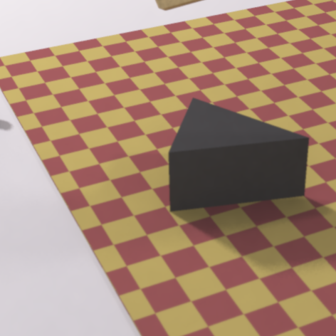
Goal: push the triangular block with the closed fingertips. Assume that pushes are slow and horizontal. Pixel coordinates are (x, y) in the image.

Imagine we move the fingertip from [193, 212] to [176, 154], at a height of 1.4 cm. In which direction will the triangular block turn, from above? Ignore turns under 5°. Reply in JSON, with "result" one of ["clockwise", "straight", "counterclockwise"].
{"result": "clockwise"}
